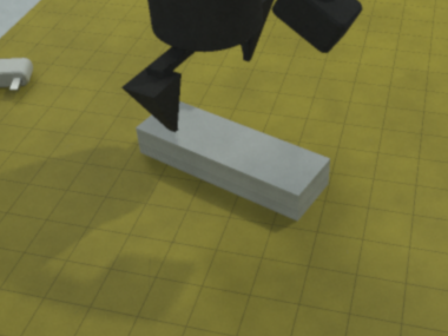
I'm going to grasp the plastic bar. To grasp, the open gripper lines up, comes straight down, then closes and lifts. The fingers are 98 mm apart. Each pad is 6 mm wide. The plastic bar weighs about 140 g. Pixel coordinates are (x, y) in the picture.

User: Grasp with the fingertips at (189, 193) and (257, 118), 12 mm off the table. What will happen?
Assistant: It's held firmly, and lifts cleanly.
